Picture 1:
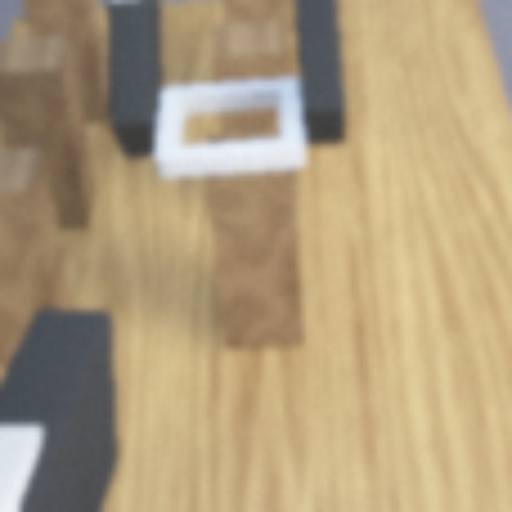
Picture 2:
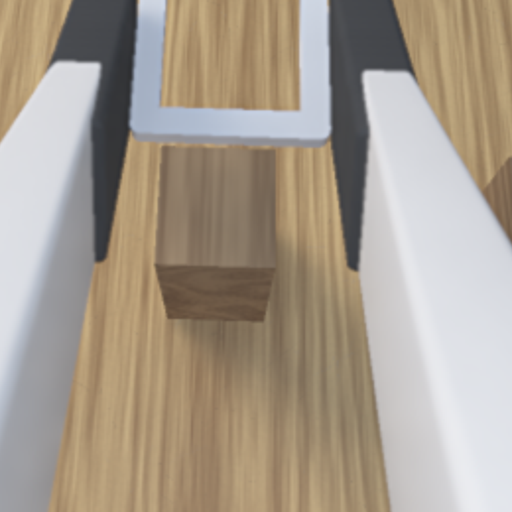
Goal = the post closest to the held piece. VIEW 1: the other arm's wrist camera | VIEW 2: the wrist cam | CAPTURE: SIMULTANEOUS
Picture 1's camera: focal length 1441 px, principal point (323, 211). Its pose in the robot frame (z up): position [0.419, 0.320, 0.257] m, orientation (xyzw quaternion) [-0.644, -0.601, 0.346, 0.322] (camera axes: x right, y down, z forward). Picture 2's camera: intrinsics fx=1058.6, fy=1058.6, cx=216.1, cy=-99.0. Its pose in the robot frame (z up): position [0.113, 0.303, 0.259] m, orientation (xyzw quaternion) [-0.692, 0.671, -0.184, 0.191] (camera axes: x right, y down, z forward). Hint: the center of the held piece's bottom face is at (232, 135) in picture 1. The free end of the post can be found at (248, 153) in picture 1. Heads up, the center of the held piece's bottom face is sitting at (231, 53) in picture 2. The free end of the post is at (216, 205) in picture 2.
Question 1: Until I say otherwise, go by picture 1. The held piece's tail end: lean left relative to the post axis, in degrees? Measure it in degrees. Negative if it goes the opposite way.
1
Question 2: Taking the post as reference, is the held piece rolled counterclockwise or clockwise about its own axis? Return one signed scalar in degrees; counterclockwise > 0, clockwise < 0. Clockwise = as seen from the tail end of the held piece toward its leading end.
0
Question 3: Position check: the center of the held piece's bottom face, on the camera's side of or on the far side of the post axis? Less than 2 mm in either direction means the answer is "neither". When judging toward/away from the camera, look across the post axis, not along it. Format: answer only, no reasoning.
camera's side
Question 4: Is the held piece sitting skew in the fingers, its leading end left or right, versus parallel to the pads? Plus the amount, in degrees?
Hard to tell from this view: probably between 5° left and 45° right. A closer look or another angle would help.
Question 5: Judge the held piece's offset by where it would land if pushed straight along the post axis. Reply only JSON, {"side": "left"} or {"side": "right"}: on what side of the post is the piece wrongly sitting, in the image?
{"side": "left"}
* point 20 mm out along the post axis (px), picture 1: (239, 70)
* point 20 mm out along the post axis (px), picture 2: (216, 165)
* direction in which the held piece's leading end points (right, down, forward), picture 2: [-0.01, 0.52, 0.86]
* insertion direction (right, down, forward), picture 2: [0.00, 0.51, 0.86]
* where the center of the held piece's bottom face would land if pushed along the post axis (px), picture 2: (230, 91)
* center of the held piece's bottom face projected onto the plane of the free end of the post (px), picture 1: (239, 200)
